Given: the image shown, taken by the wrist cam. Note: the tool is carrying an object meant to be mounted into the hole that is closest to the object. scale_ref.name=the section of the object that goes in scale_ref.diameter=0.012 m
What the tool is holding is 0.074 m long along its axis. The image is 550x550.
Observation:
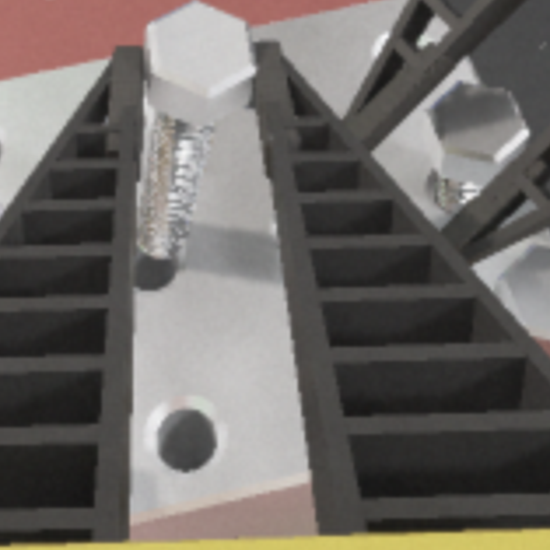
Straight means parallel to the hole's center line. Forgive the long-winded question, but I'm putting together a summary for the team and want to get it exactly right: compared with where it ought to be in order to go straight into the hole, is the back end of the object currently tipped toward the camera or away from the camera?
Toward
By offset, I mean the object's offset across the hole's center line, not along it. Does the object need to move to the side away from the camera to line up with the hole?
No
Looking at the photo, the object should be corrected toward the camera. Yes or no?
Yes
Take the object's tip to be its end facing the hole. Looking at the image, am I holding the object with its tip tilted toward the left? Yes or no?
Yes
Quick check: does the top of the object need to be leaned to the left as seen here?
Yes.
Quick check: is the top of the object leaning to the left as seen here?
No.
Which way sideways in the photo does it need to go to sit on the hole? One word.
left
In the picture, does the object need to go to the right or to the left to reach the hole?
It needs to go to the left.
